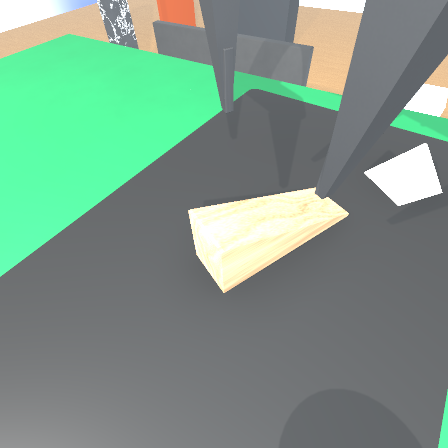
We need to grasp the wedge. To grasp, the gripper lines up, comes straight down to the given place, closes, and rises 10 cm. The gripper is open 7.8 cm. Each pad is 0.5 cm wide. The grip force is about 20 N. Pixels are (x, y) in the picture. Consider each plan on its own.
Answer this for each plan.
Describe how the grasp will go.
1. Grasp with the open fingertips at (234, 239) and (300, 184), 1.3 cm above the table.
A finger hits the wedge on the way in.
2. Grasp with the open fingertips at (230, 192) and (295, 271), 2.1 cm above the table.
It's held firmly, and lifts cleanly.
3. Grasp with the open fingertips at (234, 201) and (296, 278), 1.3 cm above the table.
It's held firmly, and lifts cleanly.
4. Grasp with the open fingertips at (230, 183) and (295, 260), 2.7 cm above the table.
It's held firmly, and lifts cleanly.
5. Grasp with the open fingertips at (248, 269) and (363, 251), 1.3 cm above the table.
A finger hits the wedge on the way in.
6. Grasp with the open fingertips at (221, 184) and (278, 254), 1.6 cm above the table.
It's held firmly, and lifts cleanly.
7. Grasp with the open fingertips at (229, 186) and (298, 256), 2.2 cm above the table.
It's held firmly, and lifts cleanly.
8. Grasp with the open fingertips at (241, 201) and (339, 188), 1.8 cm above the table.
A finger catches its edge, and pushes it aside.
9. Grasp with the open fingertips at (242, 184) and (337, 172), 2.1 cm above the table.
The fingers miss it, and close on air.
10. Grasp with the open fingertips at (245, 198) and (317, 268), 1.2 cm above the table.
It's held firmly, and lifts cleanly.
